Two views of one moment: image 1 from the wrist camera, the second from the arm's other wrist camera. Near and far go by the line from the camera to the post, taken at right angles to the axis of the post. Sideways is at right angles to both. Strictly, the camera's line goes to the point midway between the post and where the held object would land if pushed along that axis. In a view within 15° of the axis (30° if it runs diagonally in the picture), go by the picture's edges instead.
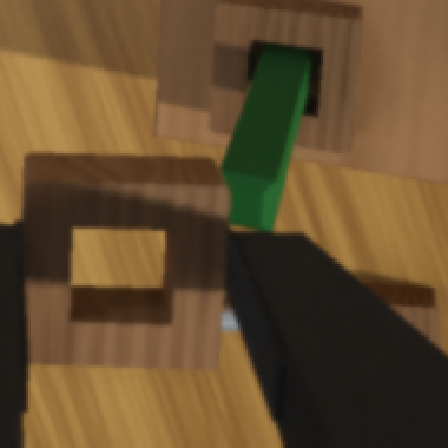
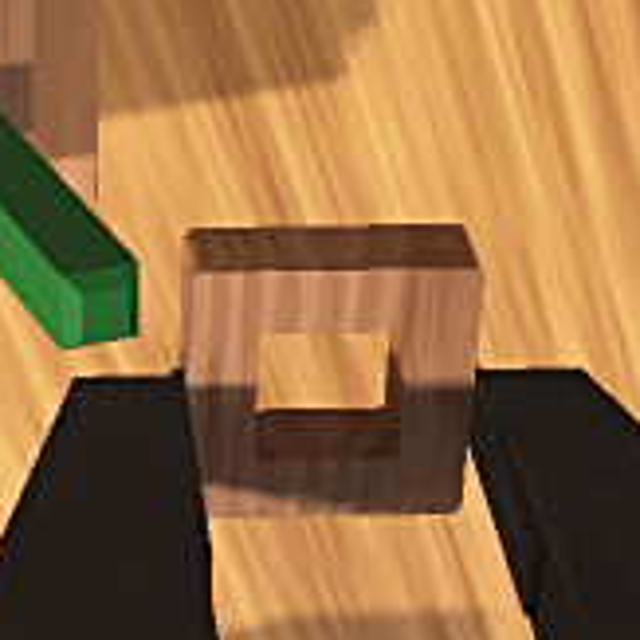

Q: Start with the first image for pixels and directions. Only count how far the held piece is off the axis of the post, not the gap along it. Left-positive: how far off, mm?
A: 11 mm
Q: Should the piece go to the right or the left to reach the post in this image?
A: The right
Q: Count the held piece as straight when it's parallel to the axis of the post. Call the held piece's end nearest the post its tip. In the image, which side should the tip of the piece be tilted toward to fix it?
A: Right
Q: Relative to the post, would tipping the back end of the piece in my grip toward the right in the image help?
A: No
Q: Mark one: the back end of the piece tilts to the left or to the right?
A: right
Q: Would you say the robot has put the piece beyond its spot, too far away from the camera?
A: Yes
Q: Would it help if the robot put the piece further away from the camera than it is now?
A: No
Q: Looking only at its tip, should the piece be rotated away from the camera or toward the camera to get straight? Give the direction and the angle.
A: Toward the camera, 6°
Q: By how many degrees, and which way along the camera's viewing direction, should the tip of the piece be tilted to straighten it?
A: 6° toward the camera
